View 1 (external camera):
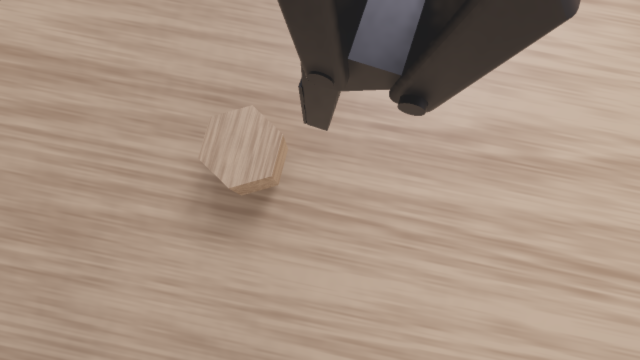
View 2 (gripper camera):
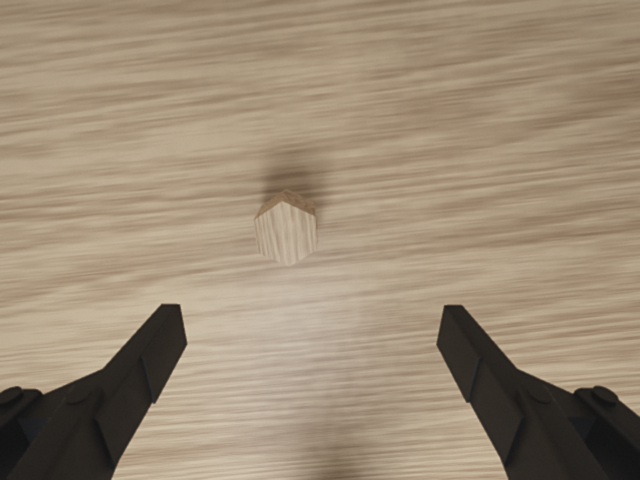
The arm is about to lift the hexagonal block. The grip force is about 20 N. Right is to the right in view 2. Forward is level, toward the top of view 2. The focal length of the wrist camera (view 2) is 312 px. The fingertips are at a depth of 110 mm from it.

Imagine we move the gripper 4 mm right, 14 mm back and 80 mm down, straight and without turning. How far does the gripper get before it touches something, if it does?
All the way

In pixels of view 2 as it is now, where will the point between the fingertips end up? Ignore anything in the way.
(320, 259)

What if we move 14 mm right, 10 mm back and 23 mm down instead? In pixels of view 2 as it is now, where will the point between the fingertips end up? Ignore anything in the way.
(346, 309)

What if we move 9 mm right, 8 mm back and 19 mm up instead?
(341, 384)

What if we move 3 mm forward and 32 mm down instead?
(313, 273)

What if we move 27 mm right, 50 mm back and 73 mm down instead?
(357, 314)
